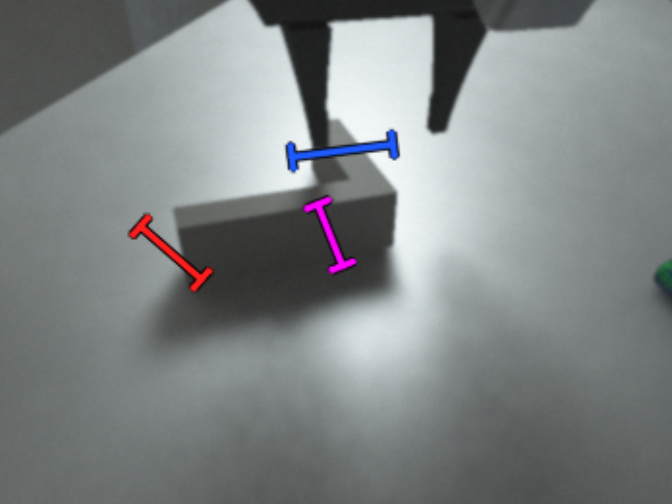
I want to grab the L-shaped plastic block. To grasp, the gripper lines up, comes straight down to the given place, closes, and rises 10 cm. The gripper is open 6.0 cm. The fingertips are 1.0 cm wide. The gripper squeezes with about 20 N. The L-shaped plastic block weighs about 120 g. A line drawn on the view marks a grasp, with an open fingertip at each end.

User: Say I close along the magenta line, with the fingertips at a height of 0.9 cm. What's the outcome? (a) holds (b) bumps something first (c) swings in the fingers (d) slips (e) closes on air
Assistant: a
